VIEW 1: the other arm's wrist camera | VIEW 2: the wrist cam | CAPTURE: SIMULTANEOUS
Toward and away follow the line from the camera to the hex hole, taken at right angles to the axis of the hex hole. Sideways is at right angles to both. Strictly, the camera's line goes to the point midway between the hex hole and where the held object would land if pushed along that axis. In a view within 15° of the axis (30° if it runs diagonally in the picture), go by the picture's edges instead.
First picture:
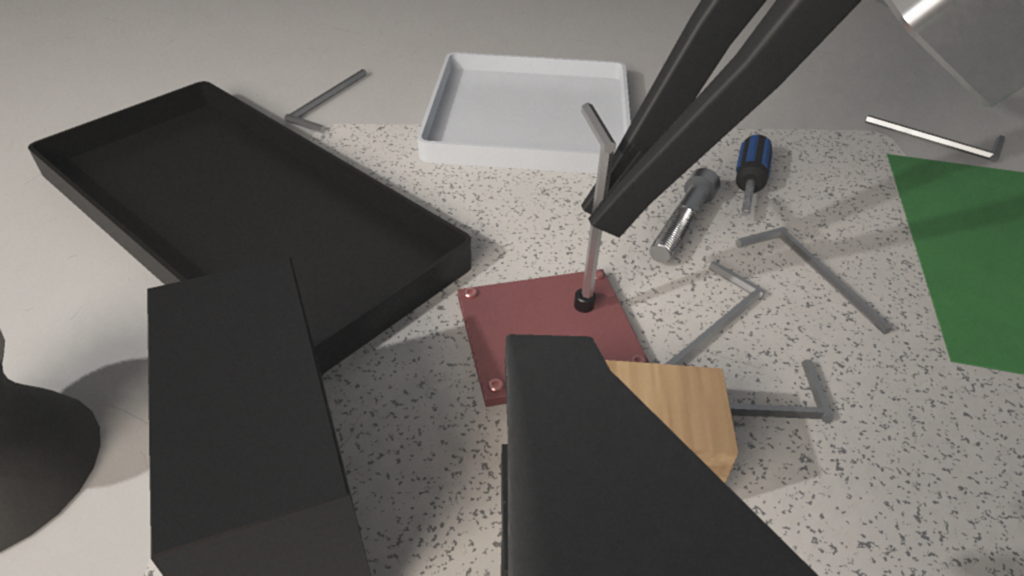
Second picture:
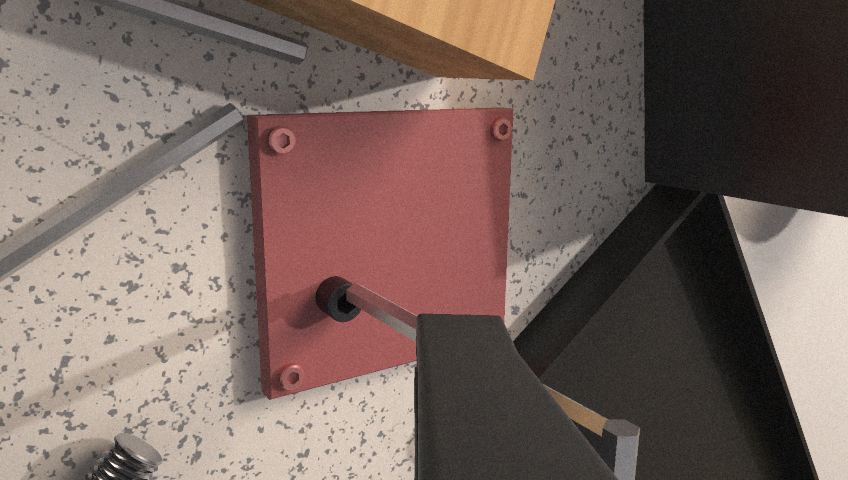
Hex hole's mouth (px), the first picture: (585,294)
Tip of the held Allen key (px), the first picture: (587,294)
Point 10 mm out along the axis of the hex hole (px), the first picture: (587,278)
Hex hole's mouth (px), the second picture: (346,303)
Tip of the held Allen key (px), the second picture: (354,293)
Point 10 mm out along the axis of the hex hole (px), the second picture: (366,315)
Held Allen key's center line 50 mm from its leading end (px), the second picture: (483,367)
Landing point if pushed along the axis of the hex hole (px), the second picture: (348,289)
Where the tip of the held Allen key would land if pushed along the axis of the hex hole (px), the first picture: (586,299)
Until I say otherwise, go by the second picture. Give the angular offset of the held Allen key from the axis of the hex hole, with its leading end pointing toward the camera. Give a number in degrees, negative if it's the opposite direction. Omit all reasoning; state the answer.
-0.3
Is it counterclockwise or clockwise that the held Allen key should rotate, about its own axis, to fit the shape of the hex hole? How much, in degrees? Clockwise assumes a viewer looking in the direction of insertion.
Counterclockwise, 0.8°
